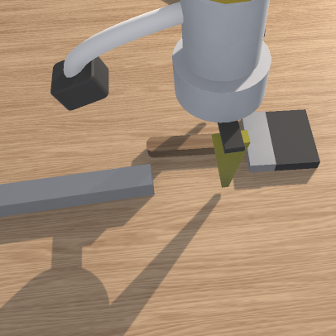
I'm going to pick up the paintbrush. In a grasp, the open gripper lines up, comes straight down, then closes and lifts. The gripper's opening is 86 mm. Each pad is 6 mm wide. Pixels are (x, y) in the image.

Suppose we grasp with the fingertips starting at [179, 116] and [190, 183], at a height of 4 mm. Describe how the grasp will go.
It's held firmly, and lifts cleanly.
